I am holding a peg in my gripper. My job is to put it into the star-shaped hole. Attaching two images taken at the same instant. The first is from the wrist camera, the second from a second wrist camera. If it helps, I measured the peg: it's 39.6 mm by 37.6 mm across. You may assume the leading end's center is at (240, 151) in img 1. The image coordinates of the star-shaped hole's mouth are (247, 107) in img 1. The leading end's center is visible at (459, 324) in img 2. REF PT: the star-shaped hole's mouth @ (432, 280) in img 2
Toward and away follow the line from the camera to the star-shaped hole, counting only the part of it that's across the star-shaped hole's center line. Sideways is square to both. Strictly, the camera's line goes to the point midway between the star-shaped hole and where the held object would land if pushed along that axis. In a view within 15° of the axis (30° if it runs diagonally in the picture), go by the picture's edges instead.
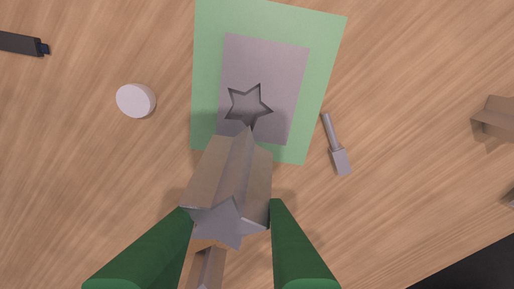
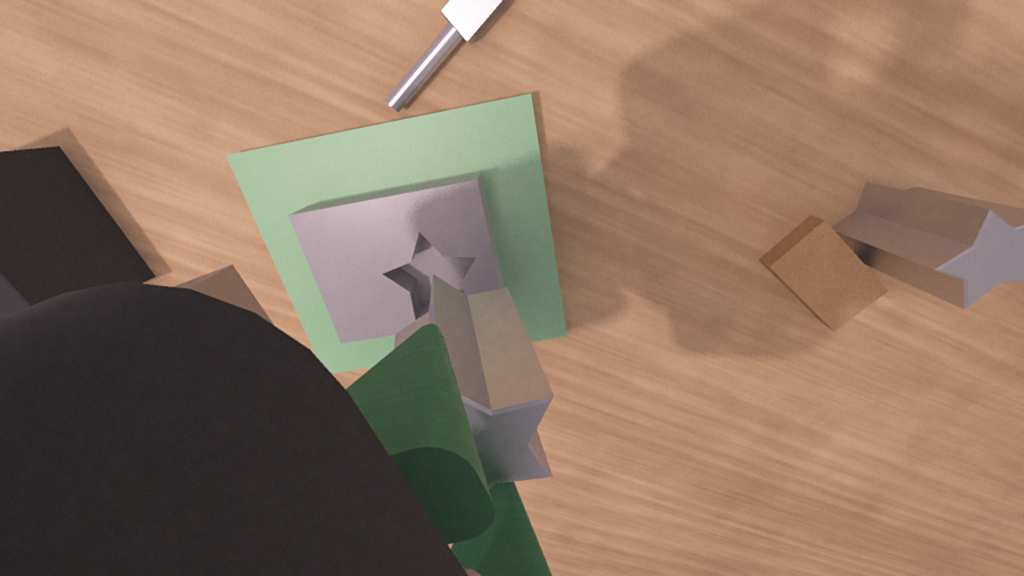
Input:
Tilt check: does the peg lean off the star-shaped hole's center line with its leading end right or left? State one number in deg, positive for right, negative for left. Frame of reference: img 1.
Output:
3.2
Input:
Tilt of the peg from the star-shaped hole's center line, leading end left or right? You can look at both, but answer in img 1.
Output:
Right
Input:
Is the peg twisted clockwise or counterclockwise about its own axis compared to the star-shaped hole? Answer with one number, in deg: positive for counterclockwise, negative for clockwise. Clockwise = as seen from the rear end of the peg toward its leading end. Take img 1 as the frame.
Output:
9.7
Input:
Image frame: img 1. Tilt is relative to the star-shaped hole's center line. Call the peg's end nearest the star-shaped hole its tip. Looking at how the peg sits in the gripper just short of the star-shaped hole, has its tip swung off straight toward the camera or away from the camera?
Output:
Its tip has swung 10.6° toward the camera.
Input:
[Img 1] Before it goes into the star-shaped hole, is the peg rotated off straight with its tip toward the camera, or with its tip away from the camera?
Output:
It's rotated with its tip toward the camera.
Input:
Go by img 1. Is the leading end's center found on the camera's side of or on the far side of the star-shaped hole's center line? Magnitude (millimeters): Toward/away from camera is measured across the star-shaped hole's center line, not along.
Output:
Far side, 17.5 mm
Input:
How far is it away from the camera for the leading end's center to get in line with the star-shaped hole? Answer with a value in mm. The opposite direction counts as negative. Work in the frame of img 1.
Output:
-17.5
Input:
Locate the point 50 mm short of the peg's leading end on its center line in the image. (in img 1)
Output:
(224, 215)
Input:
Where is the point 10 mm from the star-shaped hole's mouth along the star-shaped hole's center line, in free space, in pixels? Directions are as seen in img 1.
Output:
(246, 110)
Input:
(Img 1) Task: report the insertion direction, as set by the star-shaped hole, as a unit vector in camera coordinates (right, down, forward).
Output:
[0.00, -0.41, 0.91]
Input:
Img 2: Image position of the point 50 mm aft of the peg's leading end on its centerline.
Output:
(476, 435)
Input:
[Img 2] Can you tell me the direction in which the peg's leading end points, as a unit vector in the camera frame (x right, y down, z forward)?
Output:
[-0.19, -0.42, 0.89]
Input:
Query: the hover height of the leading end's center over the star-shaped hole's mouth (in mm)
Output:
46.2 mm
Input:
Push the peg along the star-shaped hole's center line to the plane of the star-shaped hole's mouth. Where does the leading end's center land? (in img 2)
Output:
(471, 272)
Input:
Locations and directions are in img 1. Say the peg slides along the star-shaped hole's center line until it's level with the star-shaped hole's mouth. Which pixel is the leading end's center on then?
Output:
(244, 127)
